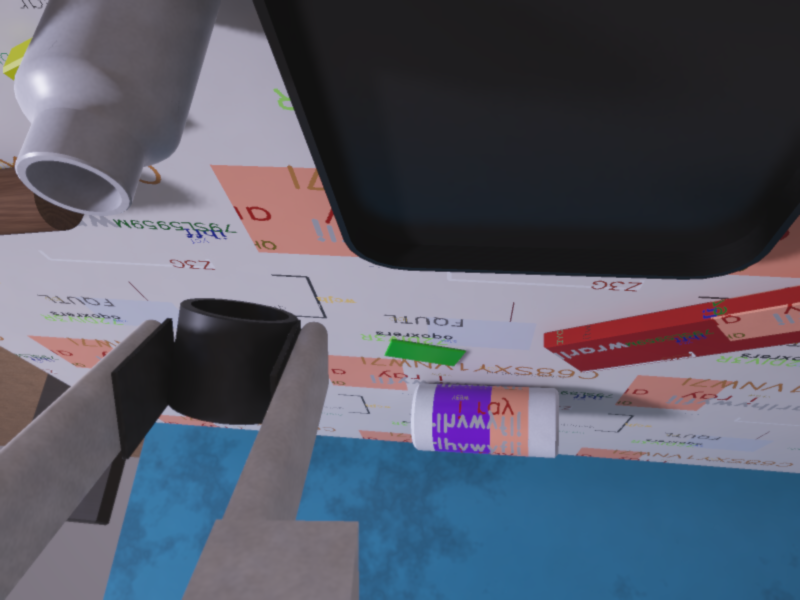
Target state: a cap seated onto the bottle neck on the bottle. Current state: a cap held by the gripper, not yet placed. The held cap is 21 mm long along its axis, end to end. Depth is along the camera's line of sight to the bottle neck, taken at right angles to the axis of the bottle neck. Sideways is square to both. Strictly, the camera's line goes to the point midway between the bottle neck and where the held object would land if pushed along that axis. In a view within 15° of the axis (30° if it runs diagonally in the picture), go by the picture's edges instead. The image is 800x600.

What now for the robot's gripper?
Tilt the cap's back end 7 degrees to the left and 31 degrees nearer to the camera, pivoting on its leading end. Shift the cap 35.3 mm to the left and 16.7 mm nearer to the camera. Then push it straight on.
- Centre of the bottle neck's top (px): (74, 187)
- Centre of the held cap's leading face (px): (240, 309)
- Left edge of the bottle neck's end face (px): (14, 170)
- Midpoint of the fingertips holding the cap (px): (236, 355)
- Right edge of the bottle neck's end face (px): (131, 204)
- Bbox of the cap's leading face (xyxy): [180, 297, 298, 323]
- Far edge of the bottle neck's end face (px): (74, 212)
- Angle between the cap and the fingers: 79 degrees
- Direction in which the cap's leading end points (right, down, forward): [0.18, -0.98, -0.12]
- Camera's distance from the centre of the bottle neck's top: 13.3 cm
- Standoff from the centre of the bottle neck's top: 8.4 mm
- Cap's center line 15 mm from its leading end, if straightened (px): (226, 376)
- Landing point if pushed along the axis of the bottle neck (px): (248, 275)
